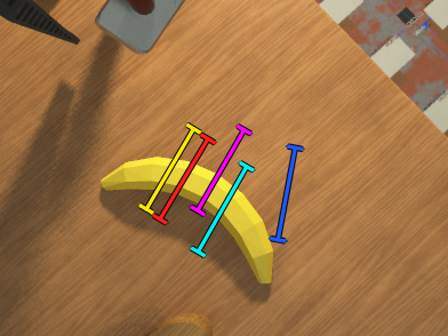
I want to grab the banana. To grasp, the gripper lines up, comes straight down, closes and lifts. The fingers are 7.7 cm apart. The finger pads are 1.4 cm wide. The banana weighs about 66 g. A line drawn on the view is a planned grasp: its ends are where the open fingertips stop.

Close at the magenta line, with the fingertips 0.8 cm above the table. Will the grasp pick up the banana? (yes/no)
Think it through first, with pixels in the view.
Open fingertips: [197, 210] and [244, 129]
Way in: clear.
The fingers overlap it by 1.7 cm from their tips.
Width at the pads: 2.8 cm
Once gripped, the pads press on it head-on.
Weight: about 66 g
Center of mass: [202, 199], 1.0 cm horizontally from the middle of where it's gripped
The pads can hold that.
Answer: yes
